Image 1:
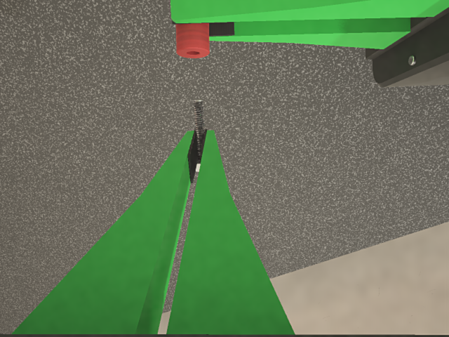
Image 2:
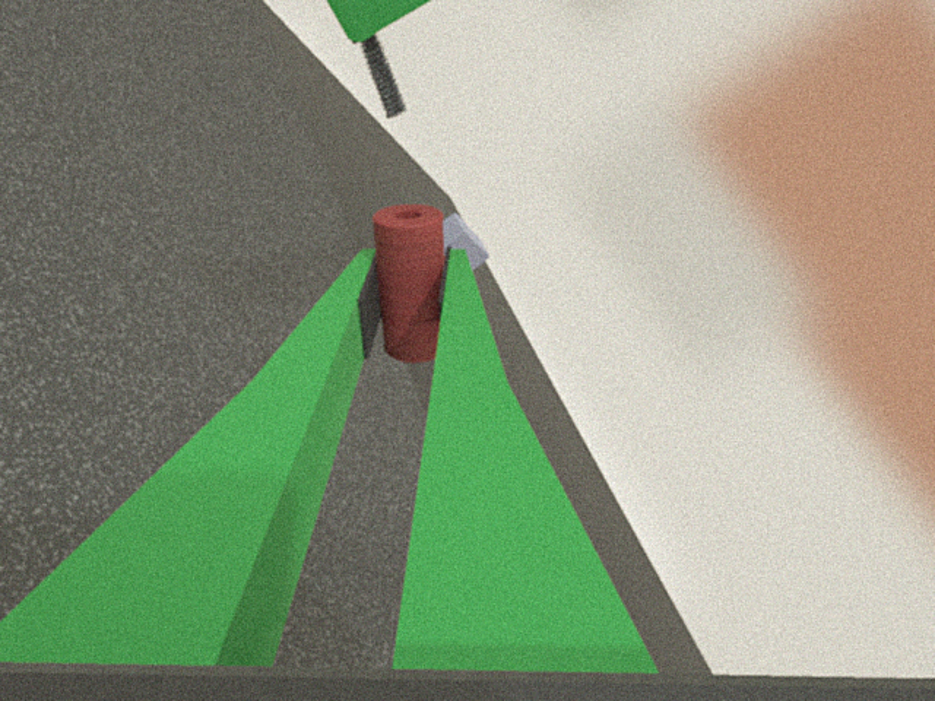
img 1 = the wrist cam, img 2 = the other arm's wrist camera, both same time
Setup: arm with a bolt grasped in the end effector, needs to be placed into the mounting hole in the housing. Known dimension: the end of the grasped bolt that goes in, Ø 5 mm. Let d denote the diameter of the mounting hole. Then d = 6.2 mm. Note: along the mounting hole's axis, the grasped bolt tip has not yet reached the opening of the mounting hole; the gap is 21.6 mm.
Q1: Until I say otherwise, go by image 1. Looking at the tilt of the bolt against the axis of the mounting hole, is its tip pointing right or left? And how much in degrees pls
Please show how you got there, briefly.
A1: Tip at [198, 99]
20 mm back along its center line: [200, 140]
If it were straight, that would be at [199, 141]
The difference has a component of 1.8 px right
At about 2.06 px/mm, that's 1.8 / 2.06 = 0.9 mm
Its tail end leans asin(0.9 / 20) = 3° that way, so its tip points left
=> Left, 3 degrees
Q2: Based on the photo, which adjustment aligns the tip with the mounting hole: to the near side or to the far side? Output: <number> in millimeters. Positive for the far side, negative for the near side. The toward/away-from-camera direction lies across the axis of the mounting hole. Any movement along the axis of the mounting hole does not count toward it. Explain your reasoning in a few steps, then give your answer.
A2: Image 1: tip at [198, 99], mounting hole at [193, 53]
Image 2: tip at [397, 114], mounting hole at [407, 214]
Let g be the gap along the axis, d the offset away from image 1's camera, and s the offset to the right in image 1
s ≈ 1.8 mm
In image 1 it looks 20.8 mm out along the axis: 0.96 g + 0.29 d = 20.8
In image 2 it looks -0.9 mm across the axis (right is positive): -0.98 d - 0.18 s = -0.9
Solving: g = 21.5 mm, d = 0.6 mm
=> -0.6
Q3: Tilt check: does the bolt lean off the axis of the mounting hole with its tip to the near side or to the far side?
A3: Near side
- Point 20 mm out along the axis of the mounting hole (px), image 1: [194, 96]
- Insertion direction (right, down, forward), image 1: [-0.02, -1.00, -0.03]
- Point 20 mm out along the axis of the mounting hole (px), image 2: [402, 120]
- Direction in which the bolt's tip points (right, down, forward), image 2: [0.33, 0.82, 0.48]
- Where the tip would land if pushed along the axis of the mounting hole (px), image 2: [403, 216]
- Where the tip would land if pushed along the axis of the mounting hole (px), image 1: [197, 53]
